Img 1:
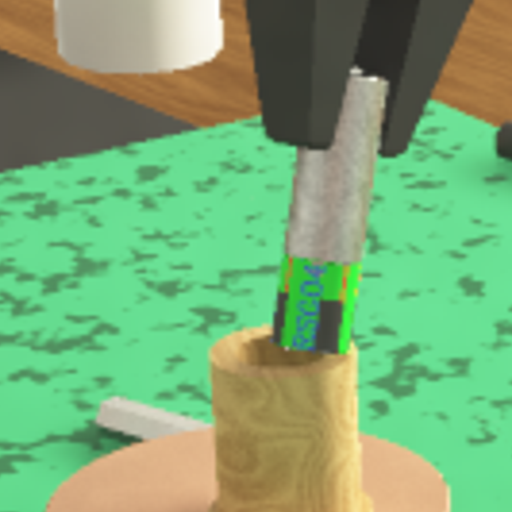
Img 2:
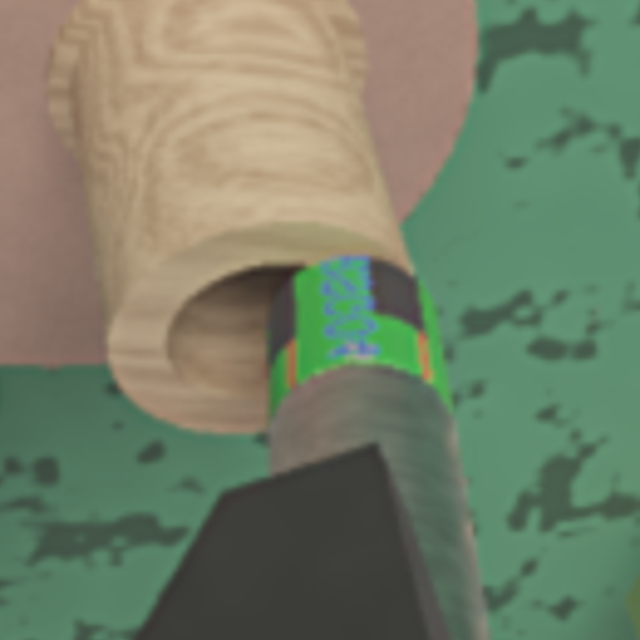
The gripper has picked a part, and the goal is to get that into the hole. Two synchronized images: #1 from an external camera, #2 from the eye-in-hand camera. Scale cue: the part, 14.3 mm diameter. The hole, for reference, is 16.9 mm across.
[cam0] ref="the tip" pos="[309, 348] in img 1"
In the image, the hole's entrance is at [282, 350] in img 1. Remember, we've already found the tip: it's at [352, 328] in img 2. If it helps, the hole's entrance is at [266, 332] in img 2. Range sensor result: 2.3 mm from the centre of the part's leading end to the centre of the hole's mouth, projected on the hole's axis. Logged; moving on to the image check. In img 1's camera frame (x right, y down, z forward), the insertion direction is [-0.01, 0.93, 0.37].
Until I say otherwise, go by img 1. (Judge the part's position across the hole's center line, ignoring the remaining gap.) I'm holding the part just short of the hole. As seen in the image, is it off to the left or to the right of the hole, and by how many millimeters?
To the right, 4.9 mm
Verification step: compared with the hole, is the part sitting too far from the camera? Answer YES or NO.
NO
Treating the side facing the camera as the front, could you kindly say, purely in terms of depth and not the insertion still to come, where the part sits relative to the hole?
In front of it
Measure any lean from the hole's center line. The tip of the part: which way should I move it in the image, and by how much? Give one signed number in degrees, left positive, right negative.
-11°
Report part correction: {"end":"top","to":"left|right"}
{"end":"top","to":"left"}
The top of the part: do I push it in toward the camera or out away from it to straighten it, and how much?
In toward the camera, 16 degrees
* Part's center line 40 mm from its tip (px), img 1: [340, 129]
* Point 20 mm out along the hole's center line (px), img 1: [277, 247]
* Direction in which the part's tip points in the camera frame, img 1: [-0.15, 0.99, 0.07]
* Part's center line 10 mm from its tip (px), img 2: [358, 394]
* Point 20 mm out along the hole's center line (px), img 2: [310, 525]
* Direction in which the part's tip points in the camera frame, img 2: [-0.09, -0.48, 0.87]
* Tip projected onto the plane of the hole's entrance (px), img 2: [347, 308]
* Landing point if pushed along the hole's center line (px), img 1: [310, 360]
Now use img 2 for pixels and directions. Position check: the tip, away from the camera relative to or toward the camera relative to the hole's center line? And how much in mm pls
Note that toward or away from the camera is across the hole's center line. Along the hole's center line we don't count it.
Toward, 0.6 mm
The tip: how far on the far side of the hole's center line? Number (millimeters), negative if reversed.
-0.6
